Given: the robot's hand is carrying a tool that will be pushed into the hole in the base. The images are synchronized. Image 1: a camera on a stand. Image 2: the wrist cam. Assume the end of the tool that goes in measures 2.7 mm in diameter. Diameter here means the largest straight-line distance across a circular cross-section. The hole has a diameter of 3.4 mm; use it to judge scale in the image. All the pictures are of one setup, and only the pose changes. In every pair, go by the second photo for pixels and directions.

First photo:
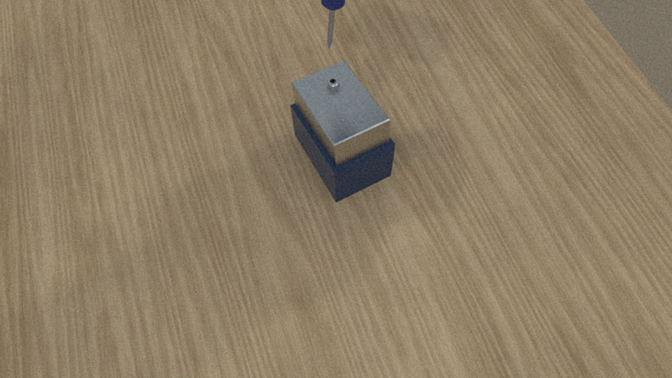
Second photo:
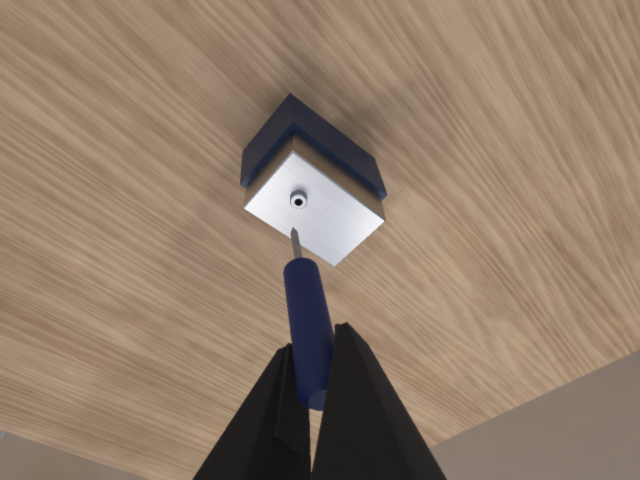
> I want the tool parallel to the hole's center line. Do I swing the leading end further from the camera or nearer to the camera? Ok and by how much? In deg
4.8° nearer

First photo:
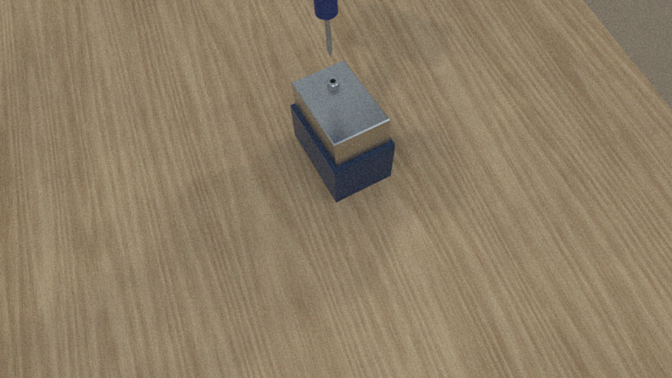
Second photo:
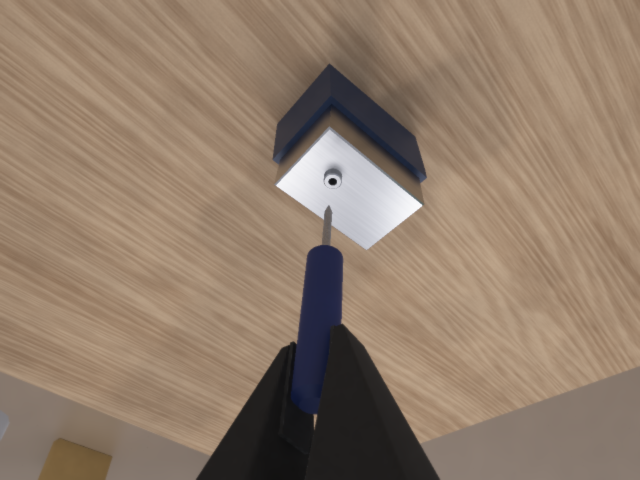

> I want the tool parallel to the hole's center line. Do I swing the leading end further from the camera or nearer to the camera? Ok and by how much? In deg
0.0°

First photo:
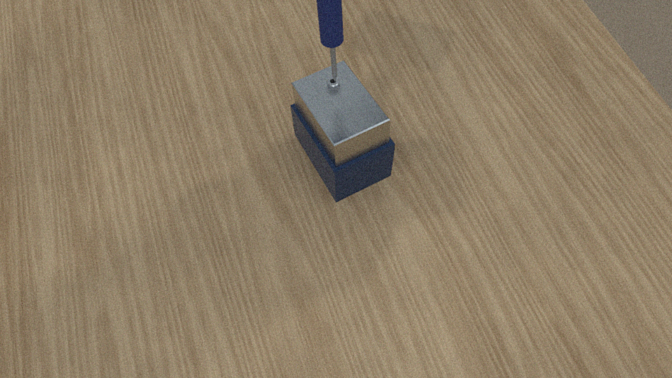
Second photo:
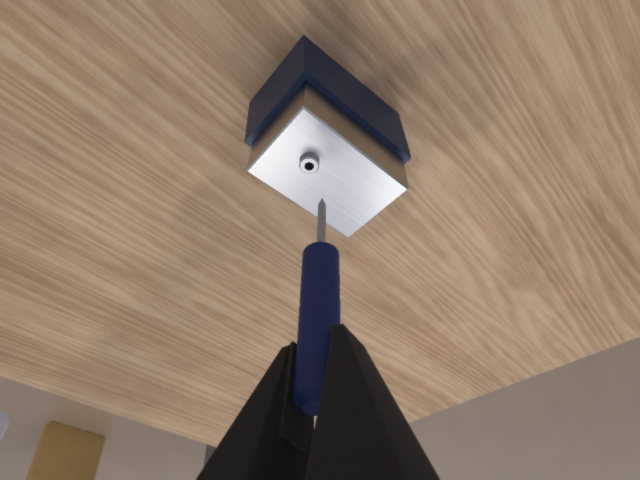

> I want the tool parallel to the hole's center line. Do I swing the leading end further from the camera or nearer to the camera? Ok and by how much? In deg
0.1° nearer

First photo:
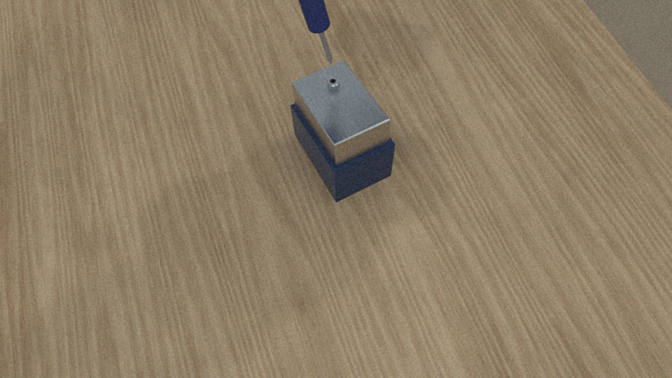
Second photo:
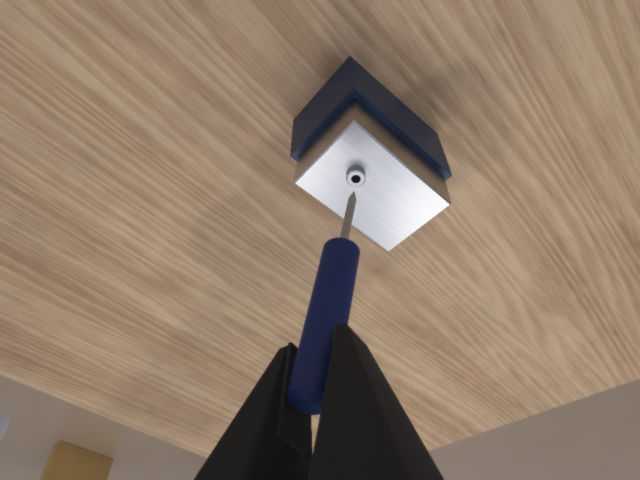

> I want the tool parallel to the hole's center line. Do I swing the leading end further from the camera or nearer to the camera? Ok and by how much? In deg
5.7° further
